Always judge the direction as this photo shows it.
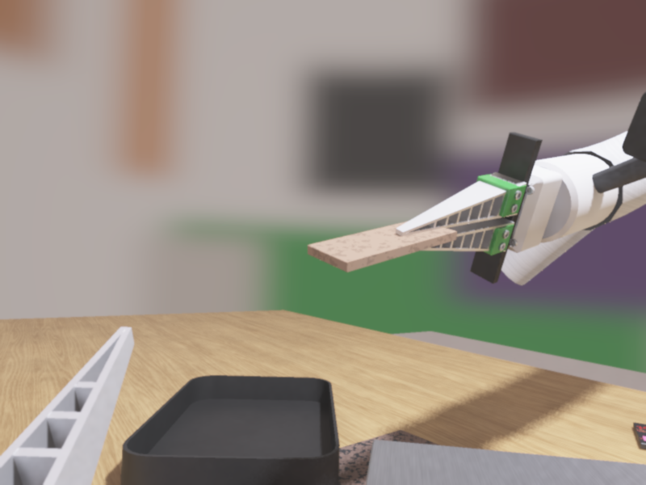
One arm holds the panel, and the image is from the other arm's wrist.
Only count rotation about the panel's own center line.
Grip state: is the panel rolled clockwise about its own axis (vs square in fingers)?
no
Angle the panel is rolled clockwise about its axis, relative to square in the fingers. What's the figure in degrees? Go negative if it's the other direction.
-9
